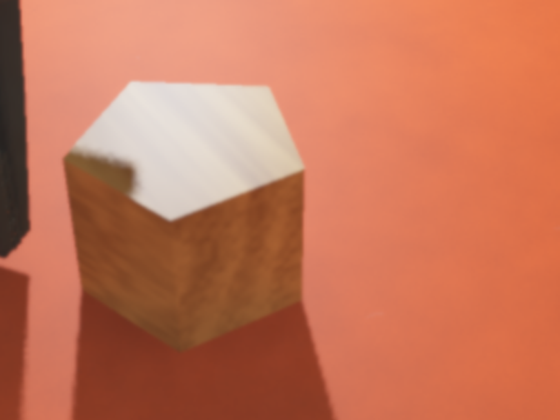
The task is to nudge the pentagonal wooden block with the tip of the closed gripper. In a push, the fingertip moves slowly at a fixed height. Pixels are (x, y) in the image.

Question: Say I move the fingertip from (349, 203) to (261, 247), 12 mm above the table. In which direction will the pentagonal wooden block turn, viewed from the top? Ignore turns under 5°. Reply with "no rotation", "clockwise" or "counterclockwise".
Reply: clockwise
